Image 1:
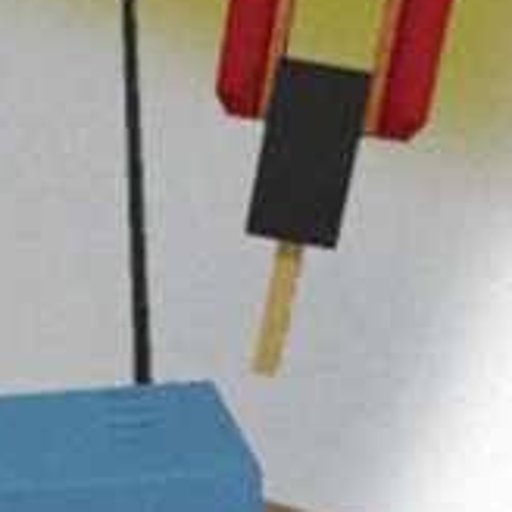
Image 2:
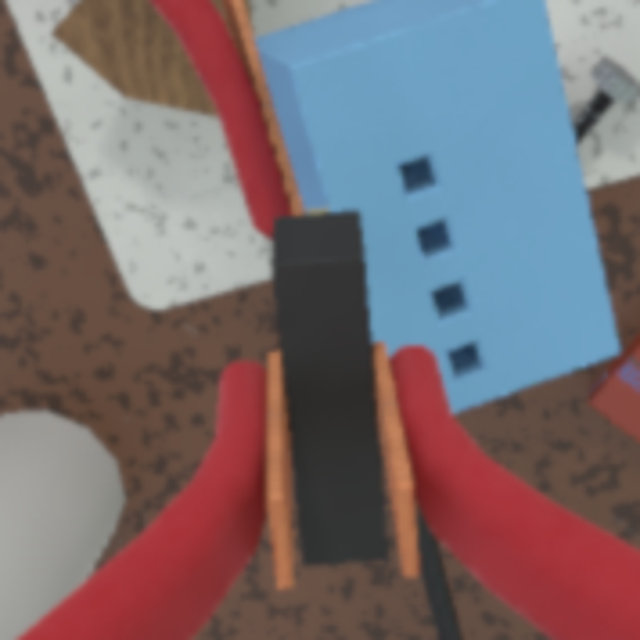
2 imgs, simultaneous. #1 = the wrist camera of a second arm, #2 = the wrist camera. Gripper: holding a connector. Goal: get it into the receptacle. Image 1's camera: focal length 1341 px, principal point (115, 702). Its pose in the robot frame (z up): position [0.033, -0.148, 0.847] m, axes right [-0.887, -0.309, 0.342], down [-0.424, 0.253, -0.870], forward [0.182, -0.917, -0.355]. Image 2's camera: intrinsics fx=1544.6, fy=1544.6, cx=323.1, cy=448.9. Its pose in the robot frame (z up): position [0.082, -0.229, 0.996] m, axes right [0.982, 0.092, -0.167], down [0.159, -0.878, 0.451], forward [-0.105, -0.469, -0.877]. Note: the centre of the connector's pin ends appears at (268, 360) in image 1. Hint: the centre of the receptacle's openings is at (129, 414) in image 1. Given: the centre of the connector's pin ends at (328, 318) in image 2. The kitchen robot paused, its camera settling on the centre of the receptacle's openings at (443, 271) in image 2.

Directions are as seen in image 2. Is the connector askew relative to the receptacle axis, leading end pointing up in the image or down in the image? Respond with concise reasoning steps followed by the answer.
Leading end at (328, 318)
20 mm back along its center line: (331, 384)
If it were straight, that would be at (373, 368)
The difference has a component of 15.2 px down in the image
At about 9.19 px/mm, that's 15.2 / 9.19 = 1.7 mm
Its rear end leans asin(1.7 / 20) = 5° that way, so its leading end points up in the image
=> Up
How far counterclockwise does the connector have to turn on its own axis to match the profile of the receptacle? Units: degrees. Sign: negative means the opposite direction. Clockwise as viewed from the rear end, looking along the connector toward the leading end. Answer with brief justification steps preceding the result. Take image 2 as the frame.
Across its leading end, its midline runs from (317, 319) to (338, 317)
Matched to the receptacle, that would run from (318, 321) to (338, 316)
So it's rolled about 10° clockwise
=> 10
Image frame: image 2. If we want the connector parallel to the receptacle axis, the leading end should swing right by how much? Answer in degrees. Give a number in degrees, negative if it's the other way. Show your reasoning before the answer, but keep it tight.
Leading end at (328, 318)
20 mm back along its center line: (331, 384)
If it were straight, that would be at (373, 368)
The difference has a component of 40.6 px left
At about 9.35 px/mm, that's 40.6 / 9.35 = 4.3 mm
Its rear end leans asin(4.3 / 20) = 12° that way, so its leading end points right
=> -12
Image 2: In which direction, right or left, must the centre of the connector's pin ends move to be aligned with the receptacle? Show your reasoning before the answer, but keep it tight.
Leading end at (328, 318), receptacle at (443, 271)
Gap along the axis ≈ 5.0 mm
Pushed straight in, it lands at (318, 307)
Its miss has a component of 124.8 px left
Scale that way ≈ 8.1 px/mm
Offset = 124.8 / 8.1 = 15.4 mm
=> Right
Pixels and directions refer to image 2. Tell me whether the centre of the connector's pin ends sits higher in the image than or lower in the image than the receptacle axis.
Lower
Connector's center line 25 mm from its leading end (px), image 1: (318, 118)
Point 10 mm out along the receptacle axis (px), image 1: (123, 324)
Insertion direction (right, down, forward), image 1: [0.07, 0.91, 0.40]
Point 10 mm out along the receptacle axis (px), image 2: (469, 291)
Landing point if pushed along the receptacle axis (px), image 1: (269, 406)
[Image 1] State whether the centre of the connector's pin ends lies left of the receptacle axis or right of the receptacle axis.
Right
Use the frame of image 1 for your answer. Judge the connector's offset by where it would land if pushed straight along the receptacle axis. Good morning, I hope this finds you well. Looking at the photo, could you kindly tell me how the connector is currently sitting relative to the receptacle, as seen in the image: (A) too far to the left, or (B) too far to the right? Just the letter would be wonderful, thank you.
B
